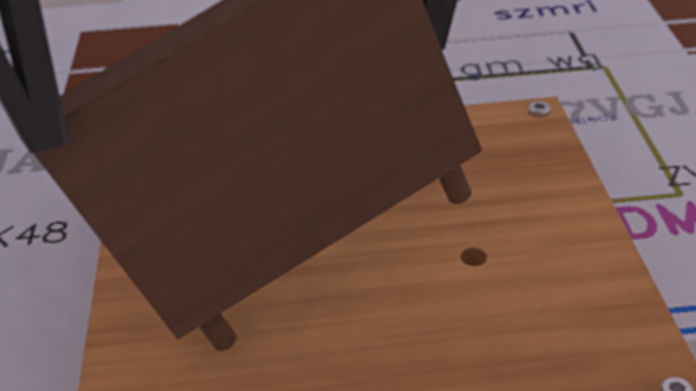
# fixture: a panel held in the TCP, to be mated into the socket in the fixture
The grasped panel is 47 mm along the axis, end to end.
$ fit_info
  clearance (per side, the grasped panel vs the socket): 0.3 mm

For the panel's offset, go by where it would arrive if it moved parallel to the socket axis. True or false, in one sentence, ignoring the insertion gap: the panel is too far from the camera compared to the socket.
False, it is not too far from the camera.

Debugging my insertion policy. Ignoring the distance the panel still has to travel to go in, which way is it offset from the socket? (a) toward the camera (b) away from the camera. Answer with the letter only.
a

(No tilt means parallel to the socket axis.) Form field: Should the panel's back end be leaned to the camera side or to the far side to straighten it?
The back end should be leaned 2° to the camera side.

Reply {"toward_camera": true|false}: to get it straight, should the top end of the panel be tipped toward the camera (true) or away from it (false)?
{"toward_camera": true}

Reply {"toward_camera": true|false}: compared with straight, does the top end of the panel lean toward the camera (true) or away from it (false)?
{"toward_camera": false}

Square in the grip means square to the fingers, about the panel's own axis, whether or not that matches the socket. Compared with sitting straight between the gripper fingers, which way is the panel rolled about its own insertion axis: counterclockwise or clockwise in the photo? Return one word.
clockwise

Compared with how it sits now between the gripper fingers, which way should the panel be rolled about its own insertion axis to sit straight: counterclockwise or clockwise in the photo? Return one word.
counterclockwise

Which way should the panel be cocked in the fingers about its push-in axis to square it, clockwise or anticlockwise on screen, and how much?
anticlockwise, 11°

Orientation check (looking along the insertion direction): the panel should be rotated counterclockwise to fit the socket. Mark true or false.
False

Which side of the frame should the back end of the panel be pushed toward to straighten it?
Right

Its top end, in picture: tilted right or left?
left
